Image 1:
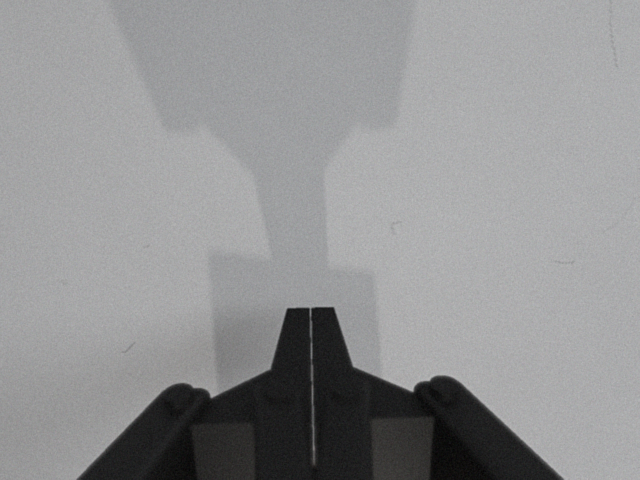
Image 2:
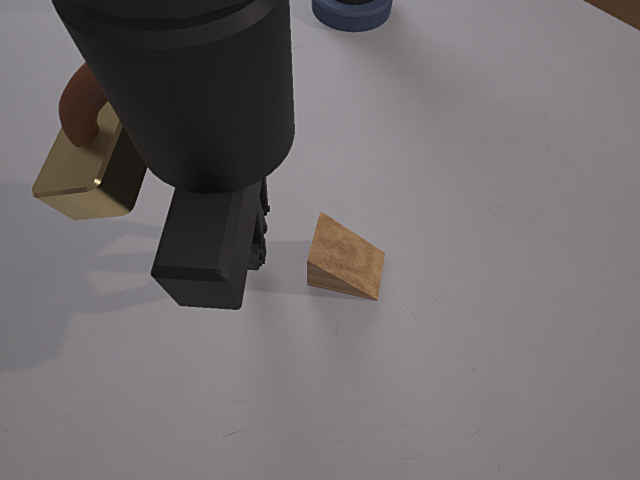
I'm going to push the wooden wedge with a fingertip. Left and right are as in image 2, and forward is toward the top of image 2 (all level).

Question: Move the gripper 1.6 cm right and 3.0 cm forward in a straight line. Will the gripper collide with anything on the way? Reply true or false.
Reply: false
